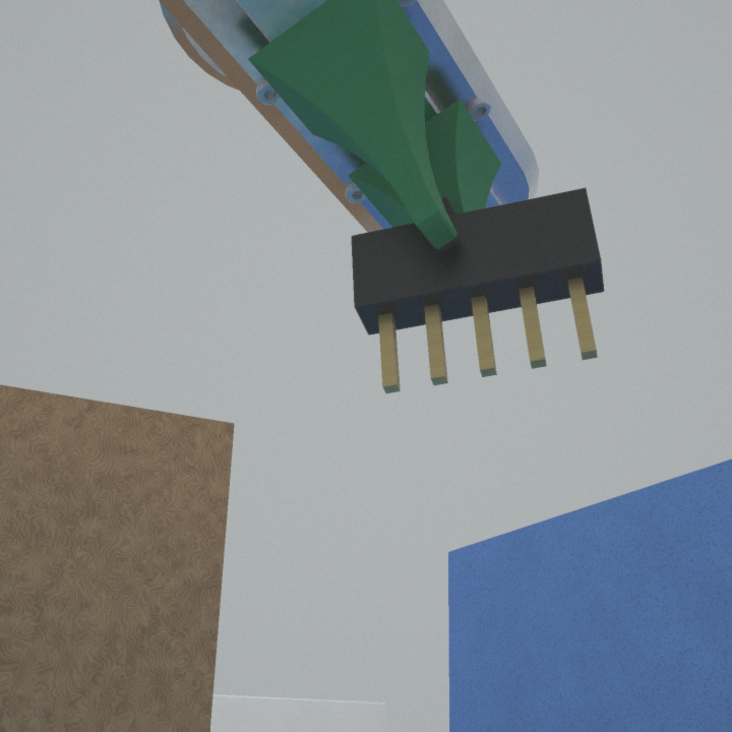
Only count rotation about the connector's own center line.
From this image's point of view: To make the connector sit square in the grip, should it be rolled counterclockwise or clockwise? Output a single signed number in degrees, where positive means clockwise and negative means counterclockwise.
-14.1
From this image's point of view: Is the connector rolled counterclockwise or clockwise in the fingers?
clockwise
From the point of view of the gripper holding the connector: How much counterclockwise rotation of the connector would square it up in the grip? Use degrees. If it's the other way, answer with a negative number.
-14.1
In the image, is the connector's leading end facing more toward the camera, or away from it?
toward
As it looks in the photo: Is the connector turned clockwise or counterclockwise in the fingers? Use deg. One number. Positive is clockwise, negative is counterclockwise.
14.1
